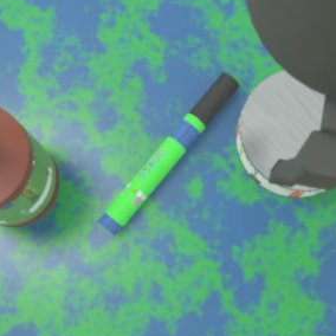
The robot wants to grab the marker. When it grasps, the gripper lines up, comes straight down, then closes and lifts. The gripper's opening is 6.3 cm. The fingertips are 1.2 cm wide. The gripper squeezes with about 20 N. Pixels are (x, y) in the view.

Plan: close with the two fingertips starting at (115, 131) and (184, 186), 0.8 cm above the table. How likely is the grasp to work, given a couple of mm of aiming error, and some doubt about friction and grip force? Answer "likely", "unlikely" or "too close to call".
too close to call
